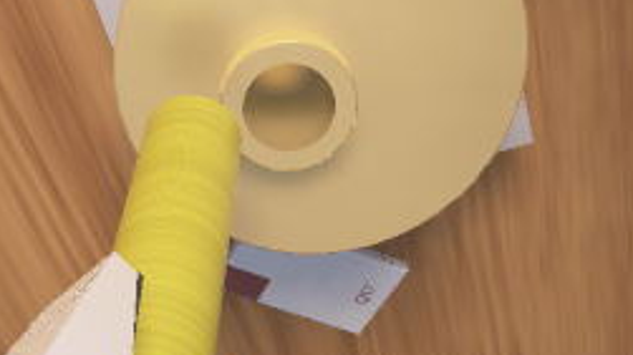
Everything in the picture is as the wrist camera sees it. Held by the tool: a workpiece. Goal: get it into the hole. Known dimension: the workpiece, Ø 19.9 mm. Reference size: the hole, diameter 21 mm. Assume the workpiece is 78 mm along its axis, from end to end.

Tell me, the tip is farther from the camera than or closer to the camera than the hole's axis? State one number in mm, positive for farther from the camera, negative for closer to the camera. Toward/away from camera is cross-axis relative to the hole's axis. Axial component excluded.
-3.7

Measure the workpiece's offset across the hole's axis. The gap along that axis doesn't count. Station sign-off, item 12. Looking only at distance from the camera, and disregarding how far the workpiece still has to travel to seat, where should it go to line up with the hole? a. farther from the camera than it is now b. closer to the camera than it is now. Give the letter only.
a

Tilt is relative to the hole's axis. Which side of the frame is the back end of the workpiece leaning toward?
Left

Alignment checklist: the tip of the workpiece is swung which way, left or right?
right

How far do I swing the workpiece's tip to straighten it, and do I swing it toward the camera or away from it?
9°, away from the camera

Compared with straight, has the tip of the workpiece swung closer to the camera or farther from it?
closer

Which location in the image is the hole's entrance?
(289, 108)

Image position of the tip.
(194, 132)

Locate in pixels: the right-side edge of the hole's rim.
(335, 105)

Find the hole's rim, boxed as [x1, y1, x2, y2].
[242, 63, 335, 151]

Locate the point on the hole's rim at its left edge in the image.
(242, 110)

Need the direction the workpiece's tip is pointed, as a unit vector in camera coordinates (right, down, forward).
[0.09, -0.63, 0.77]

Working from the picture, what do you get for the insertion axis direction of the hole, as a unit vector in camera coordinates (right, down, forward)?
[0.01, -0.50, 0.87]

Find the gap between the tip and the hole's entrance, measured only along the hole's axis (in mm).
20.7 mm

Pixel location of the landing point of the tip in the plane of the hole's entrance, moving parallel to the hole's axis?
(196, 97)

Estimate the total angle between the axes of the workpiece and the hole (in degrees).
11°
